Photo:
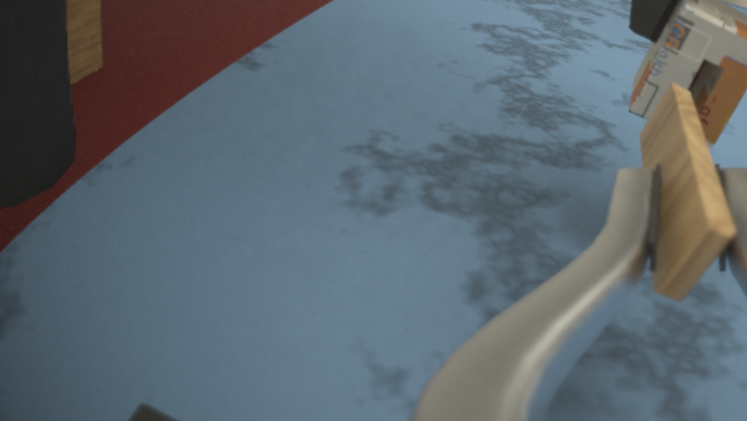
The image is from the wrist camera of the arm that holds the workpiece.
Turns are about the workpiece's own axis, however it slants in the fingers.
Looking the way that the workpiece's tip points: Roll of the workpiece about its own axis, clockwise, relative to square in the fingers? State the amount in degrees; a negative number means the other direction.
32
